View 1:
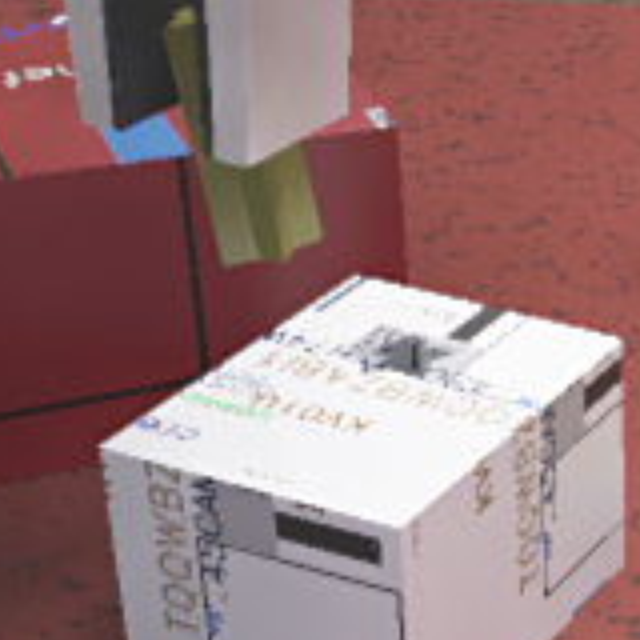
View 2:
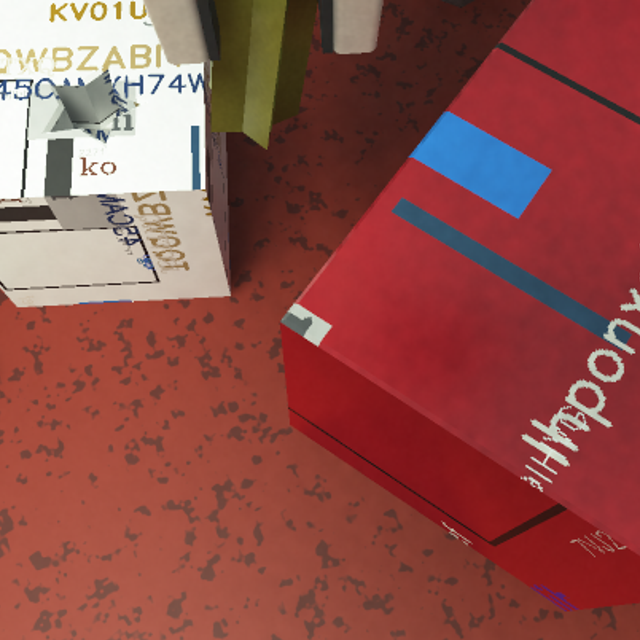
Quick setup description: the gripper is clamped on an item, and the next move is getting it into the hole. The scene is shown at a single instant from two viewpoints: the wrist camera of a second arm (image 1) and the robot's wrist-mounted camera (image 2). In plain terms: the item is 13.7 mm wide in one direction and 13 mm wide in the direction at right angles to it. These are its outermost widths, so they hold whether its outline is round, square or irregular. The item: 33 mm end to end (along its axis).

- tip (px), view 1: [268, 247]
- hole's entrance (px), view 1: [400, 352]
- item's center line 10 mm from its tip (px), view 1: [251, 179]
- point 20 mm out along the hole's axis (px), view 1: [390, 216]
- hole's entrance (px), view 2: [90, 103]
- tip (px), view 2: [250, 111]
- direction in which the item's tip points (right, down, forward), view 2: [-0.17, 0.36, 0.92]
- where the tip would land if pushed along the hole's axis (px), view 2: [253, 139]
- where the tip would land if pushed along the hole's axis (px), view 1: [272, 289]
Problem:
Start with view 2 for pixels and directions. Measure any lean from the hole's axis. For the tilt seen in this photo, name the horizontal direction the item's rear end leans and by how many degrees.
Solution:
Right, 8°
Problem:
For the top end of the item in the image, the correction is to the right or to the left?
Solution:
left
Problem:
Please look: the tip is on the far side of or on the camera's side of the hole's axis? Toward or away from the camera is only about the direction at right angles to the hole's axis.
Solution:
camera's side
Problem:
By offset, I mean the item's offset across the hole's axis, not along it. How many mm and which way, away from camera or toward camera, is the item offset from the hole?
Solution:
13.3 mm toward the camera.
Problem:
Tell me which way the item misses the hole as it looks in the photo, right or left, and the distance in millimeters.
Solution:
Right, 23.1 millimeters
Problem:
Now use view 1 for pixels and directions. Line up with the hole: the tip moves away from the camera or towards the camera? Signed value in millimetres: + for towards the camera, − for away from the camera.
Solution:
21.5
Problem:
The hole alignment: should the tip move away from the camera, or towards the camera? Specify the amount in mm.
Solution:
21.5 mm towards
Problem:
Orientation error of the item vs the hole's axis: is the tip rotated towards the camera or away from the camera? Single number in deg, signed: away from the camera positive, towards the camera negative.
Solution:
-4
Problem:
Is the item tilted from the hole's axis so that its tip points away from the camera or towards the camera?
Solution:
towards
